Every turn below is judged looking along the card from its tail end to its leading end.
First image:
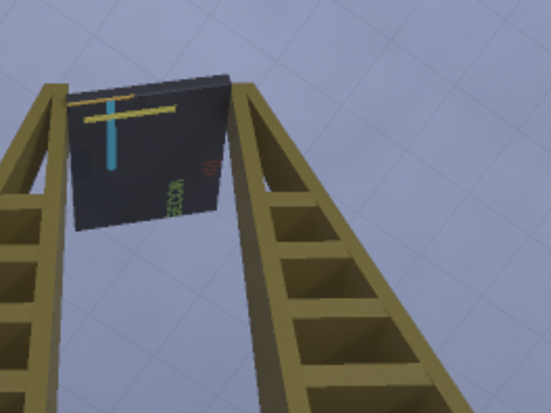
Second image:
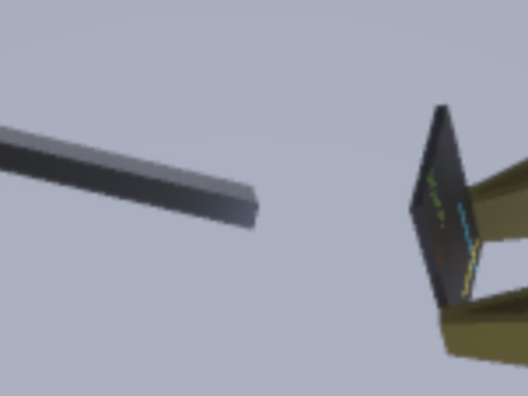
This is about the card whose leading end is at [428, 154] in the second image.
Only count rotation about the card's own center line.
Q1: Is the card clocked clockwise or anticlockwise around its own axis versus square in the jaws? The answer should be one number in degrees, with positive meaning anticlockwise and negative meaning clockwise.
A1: 8.6
